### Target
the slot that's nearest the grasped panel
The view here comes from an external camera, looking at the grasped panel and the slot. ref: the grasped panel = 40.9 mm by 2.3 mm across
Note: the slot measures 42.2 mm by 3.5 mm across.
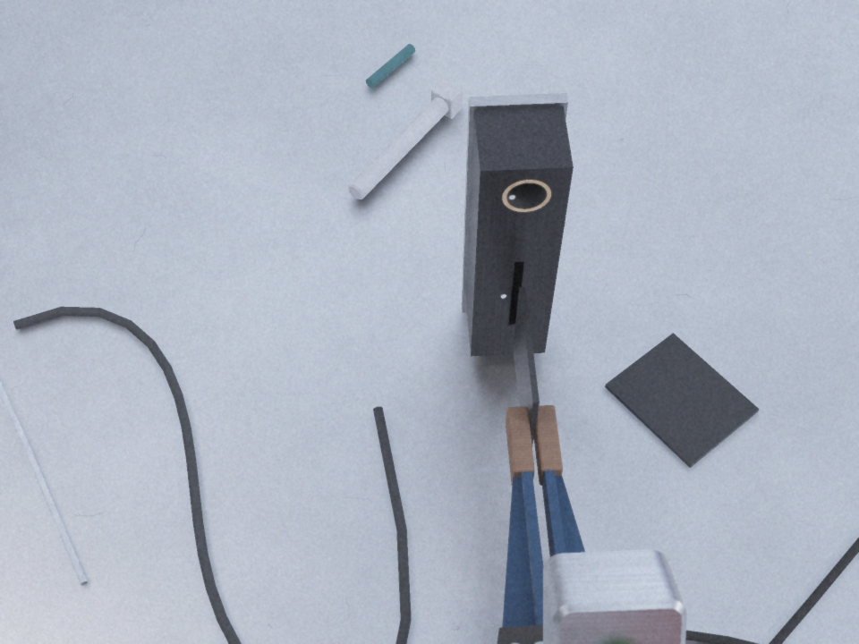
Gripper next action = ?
It's lined up and straight, so guide it straight in.
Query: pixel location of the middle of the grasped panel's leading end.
(518, 317)
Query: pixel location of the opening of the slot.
(516, 295)
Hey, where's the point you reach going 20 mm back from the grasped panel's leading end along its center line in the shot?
(524, 362)
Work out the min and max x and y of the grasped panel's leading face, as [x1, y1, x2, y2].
[512, 286, 525, 346]
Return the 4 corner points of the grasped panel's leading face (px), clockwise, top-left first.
(519, 286), (525, 286), (518, 346), (512, 346)
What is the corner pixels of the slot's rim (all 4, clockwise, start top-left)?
(515, 262), (524, 262), (517, 325), (508, 325)
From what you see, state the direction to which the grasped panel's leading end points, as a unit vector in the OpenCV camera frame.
[-0.05, -0.83, 0.56]
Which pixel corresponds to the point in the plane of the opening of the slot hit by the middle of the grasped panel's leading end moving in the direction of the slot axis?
(516, 295)
